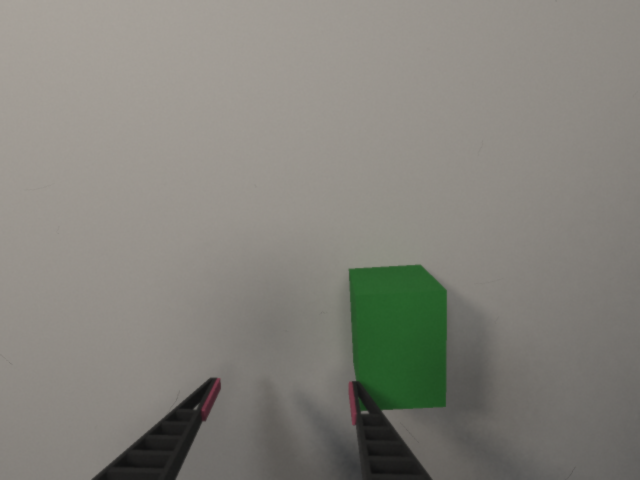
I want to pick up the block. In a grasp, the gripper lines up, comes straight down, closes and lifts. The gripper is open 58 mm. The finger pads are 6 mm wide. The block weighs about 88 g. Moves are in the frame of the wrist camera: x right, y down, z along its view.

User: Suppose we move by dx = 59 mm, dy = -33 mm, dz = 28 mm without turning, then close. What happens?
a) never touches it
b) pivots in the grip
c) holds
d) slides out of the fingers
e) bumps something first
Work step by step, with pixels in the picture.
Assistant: Open fingertips: (345, 299) and (453, 302)
Their height above the table: 11 mm
Way in: clear.
The fingers overlap it by 32 mm from their tips.
Width at the pads: 39 mm
Once gripped, the pads press on it head-on.
Weight: about 88 g
Center of mass: (393, 331), 13 mm horizontally from the middle of where it's gripped
The pads can hold that.
Answer: c
